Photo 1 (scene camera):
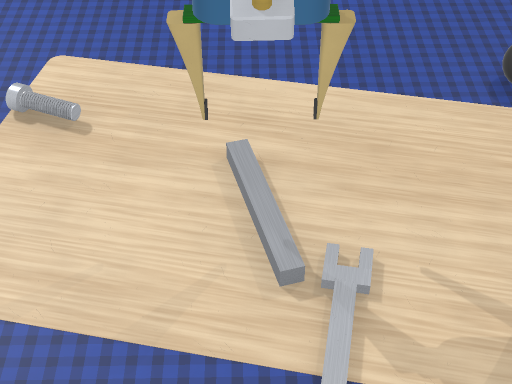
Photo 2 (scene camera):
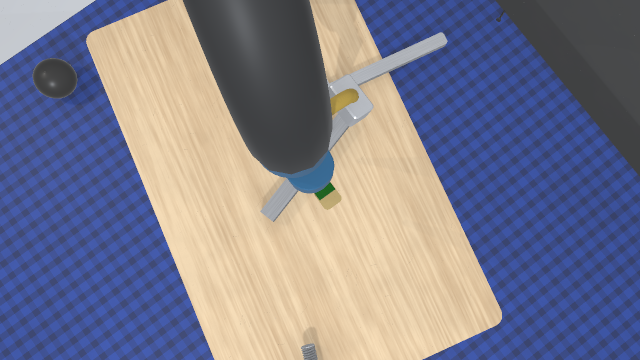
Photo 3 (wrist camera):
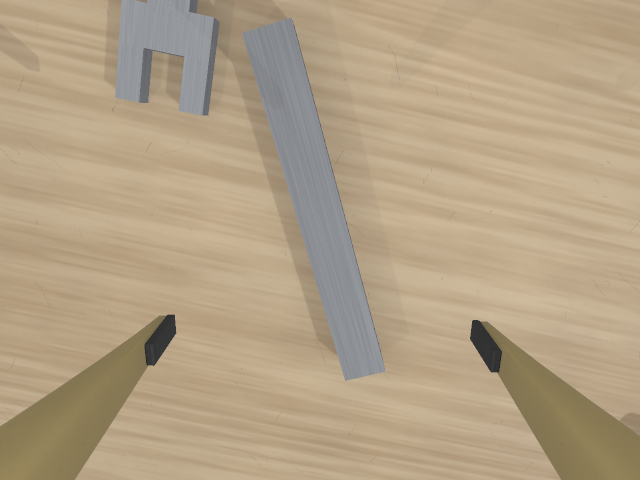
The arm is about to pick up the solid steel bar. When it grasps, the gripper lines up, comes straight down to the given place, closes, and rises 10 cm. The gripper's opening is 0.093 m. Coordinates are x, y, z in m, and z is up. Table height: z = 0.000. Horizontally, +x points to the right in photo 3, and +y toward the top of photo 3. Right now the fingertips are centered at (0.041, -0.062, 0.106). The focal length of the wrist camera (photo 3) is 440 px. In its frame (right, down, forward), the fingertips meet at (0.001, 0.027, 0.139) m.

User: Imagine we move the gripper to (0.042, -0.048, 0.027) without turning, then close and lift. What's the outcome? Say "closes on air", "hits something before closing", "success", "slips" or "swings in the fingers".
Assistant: closes on air

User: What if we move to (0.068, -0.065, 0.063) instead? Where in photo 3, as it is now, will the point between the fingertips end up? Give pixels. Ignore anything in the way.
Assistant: (388, 283)

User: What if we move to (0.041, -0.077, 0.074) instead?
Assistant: (323, 320)

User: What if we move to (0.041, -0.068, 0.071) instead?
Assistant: (323, 297)

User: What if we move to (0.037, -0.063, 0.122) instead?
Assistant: (306, 355)

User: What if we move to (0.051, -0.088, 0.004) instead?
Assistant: (340, 281)

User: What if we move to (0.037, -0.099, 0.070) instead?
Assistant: (311, 364)

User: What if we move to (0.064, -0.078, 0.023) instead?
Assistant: (369, 277)

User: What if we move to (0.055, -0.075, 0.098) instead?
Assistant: (361, 350)
